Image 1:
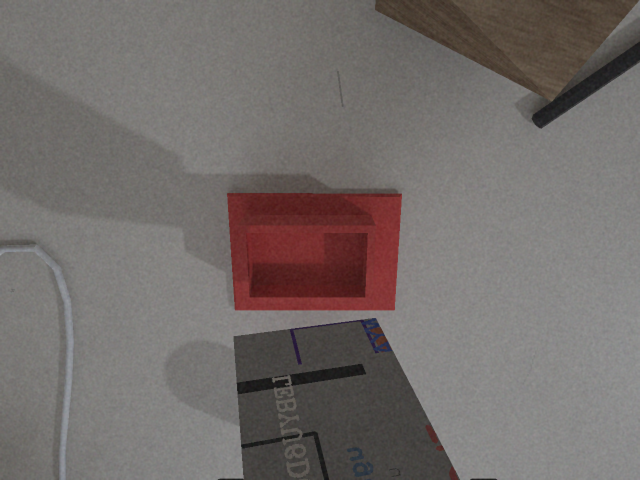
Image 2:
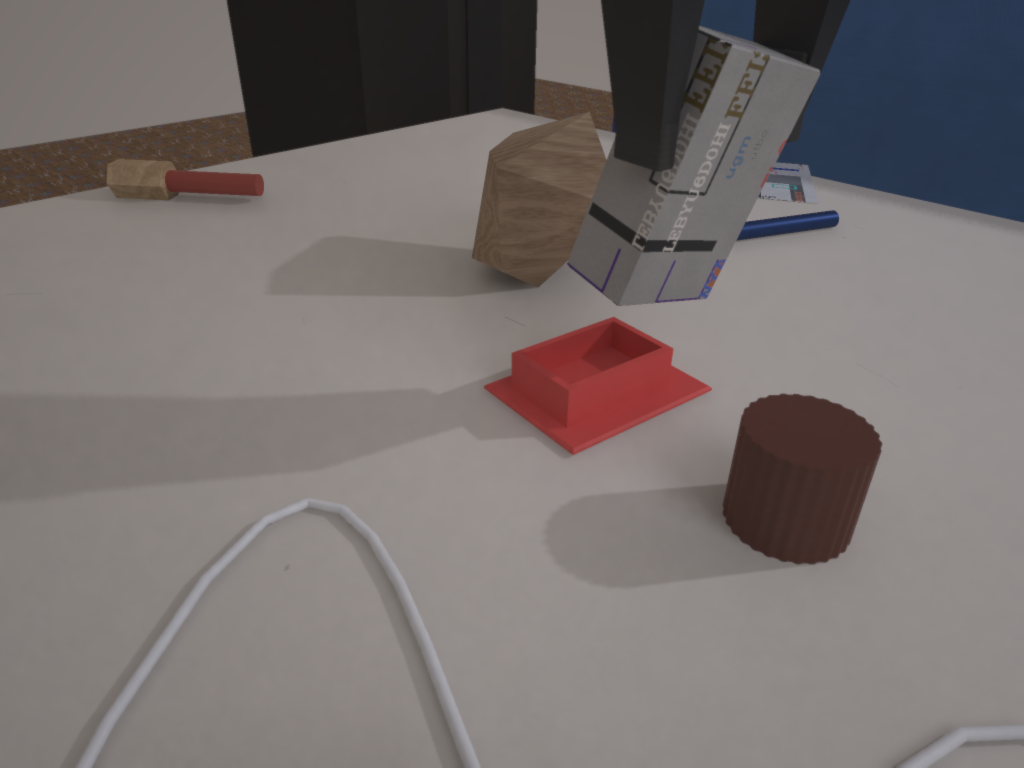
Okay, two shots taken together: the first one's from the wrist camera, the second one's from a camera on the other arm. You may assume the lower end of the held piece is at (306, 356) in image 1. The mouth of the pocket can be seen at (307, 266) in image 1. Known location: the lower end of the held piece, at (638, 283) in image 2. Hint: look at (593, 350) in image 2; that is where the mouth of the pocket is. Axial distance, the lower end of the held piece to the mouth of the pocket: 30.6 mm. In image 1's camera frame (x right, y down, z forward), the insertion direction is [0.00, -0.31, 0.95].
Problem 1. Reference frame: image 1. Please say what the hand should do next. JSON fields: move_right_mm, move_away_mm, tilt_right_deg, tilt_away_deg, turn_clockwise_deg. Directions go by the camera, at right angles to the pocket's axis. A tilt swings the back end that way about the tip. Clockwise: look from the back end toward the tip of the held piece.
{"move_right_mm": -1.4, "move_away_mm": -16.3, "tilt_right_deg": -13, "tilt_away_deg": -10, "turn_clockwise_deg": 0}
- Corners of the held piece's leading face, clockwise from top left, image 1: (235, 336), (373, 318), (367, 373), (240, 393)
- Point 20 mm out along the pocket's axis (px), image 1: (305, 290)
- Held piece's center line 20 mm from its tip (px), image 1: (321, 411)
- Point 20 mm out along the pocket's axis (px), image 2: (597, 296)
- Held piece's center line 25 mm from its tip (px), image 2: (672, 206)
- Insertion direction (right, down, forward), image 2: [-0.02, 0.85, 0.52]
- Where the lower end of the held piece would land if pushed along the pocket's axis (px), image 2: (628, 370)
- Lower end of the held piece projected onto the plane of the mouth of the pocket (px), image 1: (308, 308)
